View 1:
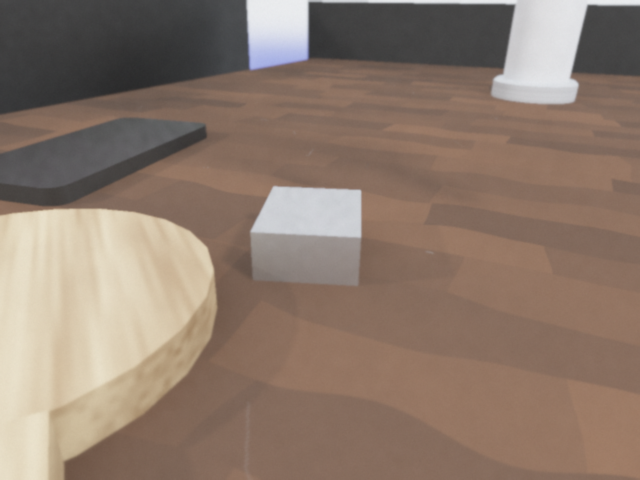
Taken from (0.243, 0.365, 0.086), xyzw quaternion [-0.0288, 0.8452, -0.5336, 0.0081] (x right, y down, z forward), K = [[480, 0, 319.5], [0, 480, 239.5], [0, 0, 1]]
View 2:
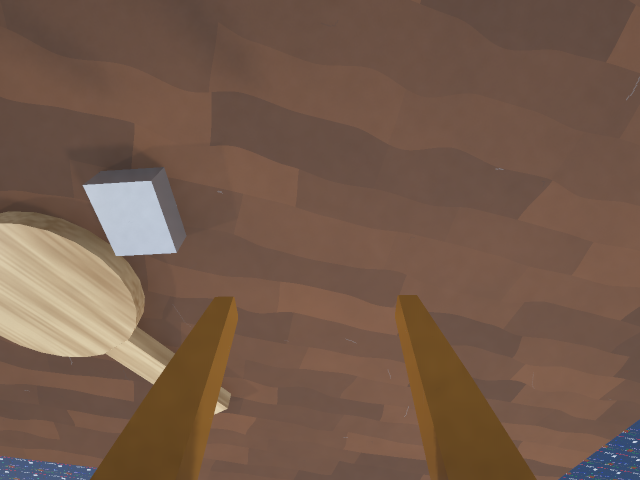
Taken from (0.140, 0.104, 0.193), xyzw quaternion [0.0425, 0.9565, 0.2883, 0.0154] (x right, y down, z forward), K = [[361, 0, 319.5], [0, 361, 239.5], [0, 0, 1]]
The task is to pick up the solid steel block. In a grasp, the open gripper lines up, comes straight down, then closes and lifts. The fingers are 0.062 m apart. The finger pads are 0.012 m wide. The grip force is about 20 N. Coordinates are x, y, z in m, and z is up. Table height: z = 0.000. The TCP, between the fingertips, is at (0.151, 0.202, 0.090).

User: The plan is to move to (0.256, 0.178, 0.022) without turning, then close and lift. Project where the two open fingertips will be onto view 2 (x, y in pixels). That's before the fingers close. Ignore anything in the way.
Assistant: (54, 193) and (172, 191)

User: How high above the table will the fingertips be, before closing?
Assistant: 0.022 m

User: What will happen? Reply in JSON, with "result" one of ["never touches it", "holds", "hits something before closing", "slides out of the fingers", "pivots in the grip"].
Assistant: {"result": "never touches it"}

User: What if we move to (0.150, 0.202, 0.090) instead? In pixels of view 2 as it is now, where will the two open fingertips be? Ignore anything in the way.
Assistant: (237, 306) and (397, 305)

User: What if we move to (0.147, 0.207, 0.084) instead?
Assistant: (250, 303) and (401, 302)

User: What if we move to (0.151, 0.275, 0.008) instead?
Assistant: (282, 298) and (373, 298)

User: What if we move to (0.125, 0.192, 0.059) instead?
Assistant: (301, 235) and (442, 234)

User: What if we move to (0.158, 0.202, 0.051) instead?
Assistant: (237, 250) and (366, 248)
